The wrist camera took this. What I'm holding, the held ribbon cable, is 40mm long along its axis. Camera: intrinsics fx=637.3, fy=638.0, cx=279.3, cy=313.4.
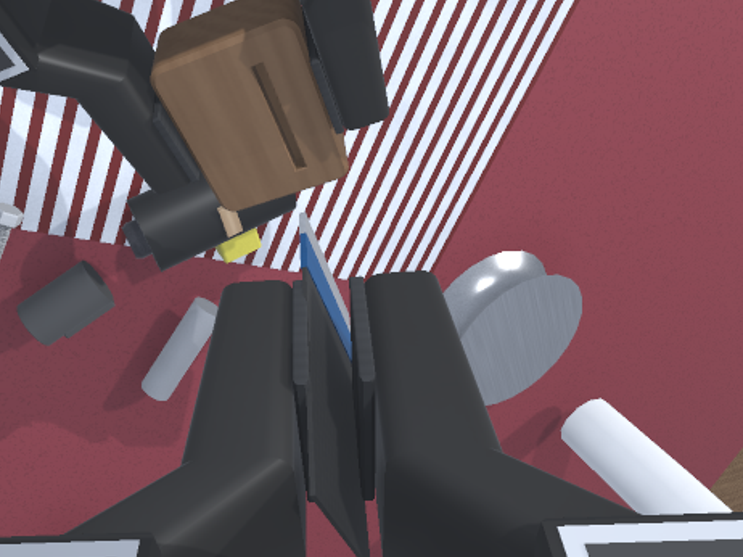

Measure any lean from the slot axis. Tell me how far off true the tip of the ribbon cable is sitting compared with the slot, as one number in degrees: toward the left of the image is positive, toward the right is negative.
-2°
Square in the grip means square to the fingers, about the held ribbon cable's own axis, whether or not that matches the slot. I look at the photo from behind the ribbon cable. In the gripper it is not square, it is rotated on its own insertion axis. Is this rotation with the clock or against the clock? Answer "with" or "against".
against
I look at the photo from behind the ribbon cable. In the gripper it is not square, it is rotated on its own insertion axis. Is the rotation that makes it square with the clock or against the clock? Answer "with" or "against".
with
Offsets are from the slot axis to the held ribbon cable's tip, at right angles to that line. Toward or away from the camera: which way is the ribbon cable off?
Toward the camera
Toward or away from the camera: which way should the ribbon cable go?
Away from the camera
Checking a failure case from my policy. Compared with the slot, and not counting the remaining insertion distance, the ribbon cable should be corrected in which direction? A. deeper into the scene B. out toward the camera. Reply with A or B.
A
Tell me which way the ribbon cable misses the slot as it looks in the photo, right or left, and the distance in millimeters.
Right, 6 millimeters
